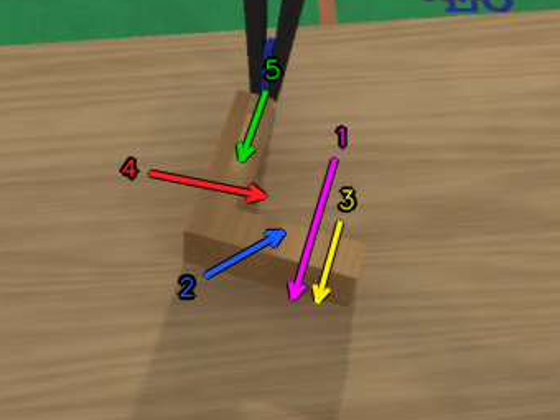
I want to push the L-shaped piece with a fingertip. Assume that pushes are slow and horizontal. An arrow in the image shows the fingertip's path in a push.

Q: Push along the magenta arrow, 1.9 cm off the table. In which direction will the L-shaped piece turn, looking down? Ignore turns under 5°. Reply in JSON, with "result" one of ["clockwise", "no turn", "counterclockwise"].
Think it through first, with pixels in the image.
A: The push goes from (334, 160) to (293, 297).
In the image, it goes mostly down.
The center of mass is at (254, 211). Projected to the push's height, it's at (255, 206).
The push's line passes right of the center of mass.
Pushing down, right of the center of mass, turns it clockwise.
Answer: {"result": "clockwise"}
